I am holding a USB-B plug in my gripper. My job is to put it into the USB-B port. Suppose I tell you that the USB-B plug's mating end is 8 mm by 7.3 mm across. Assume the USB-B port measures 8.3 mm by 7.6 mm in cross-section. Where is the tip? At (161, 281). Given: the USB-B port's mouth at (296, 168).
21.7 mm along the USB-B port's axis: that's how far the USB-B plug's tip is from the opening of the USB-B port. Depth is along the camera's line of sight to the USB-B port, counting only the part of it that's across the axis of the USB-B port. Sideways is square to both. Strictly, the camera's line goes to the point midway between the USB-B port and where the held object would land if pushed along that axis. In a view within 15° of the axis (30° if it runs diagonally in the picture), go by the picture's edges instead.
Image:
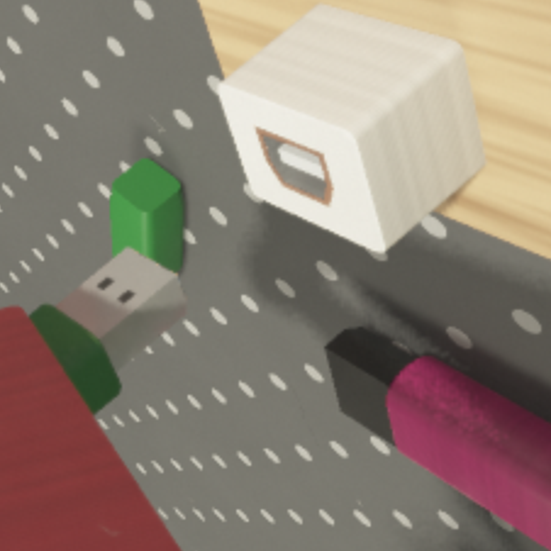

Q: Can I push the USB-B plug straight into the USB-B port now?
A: Yes. It's lined up and straight, so slide it straight in.

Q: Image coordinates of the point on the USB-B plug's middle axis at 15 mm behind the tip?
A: (64, 361)

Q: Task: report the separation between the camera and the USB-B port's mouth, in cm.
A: 15.9 cm

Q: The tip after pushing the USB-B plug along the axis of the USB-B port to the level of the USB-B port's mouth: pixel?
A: (297, 168)
